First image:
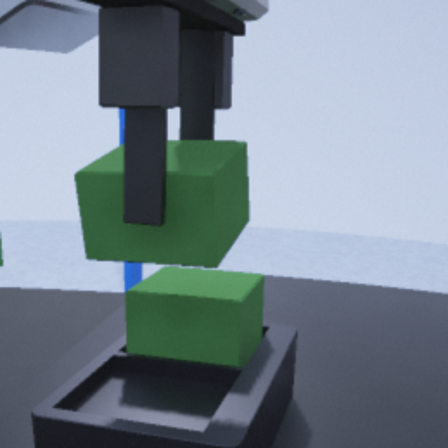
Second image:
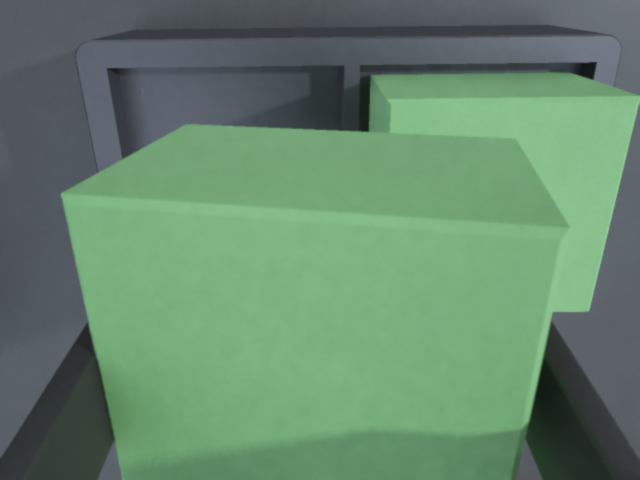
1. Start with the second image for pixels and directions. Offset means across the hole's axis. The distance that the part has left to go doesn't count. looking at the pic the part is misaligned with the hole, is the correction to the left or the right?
to the left
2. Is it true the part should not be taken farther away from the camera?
No
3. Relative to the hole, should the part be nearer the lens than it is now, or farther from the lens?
Farther
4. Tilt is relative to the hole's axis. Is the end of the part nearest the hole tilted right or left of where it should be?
right
